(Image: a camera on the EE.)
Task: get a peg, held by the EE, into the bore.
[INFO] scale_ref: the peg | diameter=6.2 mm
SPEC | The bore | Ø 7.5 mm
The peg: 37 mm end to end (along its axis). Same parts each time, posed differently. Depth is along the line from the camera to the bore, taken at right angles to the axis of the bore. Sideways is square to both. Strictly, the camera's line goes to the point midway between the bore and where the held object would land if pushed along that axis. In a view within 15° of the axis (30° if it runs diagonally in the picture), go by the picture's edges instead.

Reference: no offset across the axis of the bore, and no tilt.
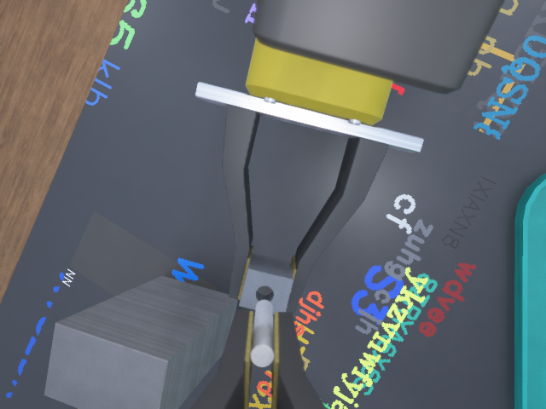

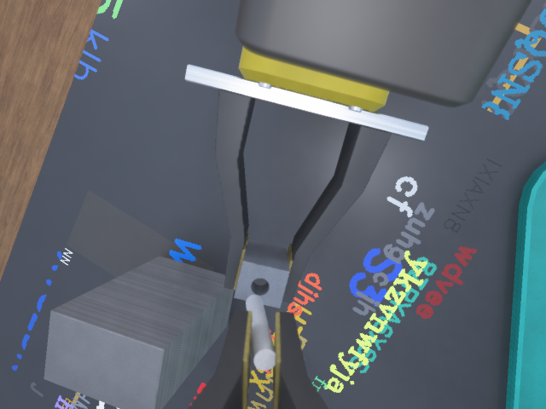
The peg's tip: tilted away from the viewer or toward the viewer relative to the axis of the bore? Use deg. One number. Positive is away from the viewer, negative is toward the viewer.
1
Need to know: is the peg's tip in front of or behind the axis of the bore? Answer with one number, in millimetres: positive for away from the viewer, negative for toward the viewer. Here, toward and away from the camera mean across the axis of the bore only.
1
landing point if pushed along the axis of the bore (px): (255, 288)

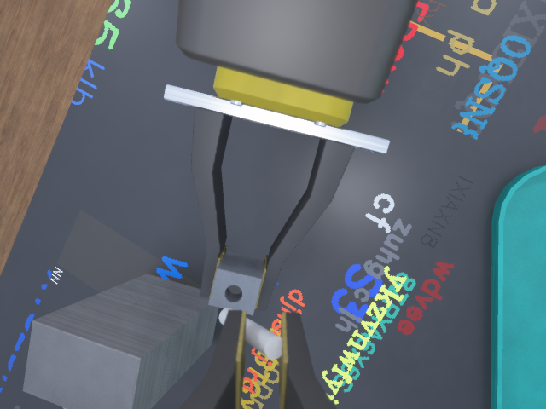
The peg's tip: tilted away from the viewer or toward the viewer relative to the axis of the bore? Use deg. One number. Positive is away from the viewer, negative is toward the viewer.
16
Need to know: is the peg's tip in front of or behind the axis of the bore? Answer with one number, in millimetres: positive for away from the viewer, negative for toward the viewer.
2
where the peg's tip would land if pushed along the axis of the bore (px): (233, 297)

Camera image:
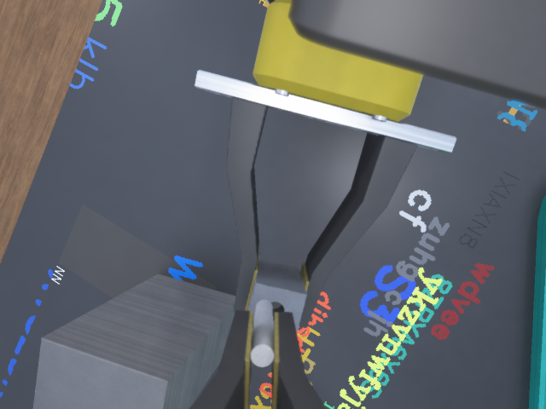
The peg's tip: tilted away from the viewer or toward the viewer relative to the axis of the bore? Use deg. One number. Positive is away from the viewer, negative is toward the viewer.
3
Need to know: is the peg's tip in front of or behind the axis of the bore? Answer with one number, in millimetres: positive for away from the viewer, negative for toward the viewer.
-2
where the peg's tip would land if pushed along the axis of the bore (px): (264, 307)

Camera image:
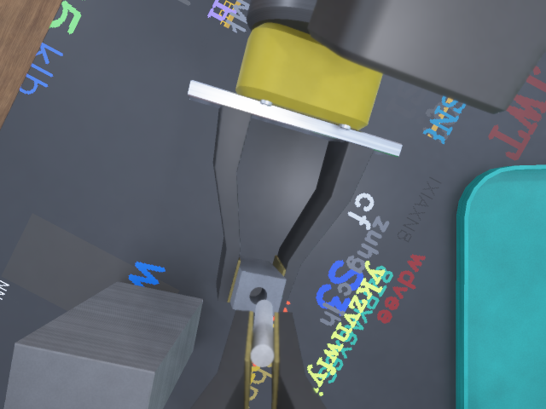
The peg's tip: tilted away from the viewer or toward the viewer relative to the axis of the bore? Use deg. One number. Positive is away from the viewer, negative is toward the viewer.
7
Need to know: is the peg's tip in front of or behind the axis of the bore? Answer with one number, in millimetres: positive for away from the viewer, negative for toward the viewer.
-1
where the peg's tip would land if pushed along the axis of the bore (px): (256, 293)

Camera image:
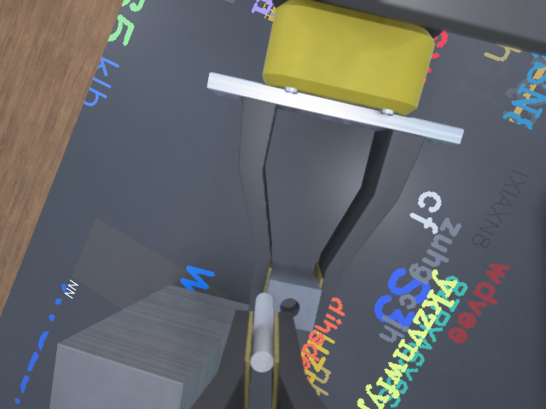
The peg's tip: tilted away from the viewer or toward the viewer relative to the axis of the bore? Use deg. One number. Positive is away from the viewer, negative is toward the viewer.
-7
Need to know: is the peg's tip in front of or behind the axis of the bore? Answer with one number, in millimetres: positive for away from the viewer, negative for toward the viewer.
-4
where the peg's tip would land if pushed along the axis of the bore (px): (264, 300)
